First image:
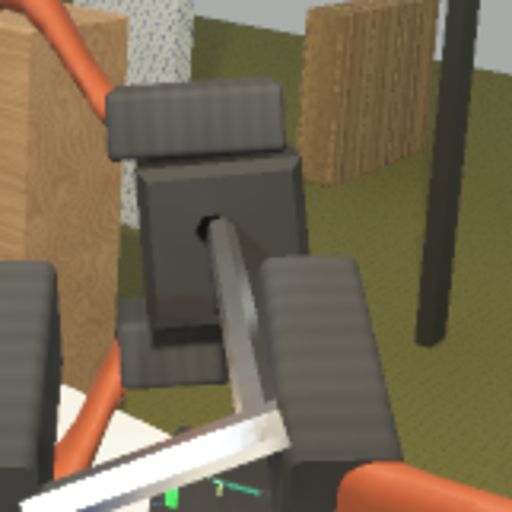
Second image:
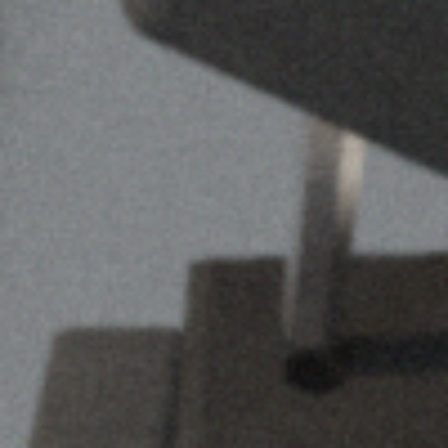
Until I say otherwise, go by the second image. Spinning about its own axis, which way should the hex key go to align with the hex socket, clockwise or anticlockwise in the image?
It should go clockwise.
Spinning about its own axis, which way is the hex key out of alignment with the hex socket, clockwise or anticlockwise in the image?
It's out anticlockwise.
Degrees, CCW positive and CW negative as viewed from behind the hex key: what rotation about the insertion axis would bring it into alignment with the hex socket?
-16°
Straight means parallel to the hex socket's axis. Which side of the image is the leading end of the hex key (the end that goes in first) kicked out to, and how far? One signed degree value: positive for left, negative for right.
5°
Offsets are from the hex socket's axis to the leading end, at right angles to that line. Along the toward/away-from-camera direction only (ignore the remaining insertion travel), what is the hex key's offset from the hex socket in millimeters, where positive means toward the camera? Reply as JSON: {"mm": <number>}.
{"mm": -1.0}
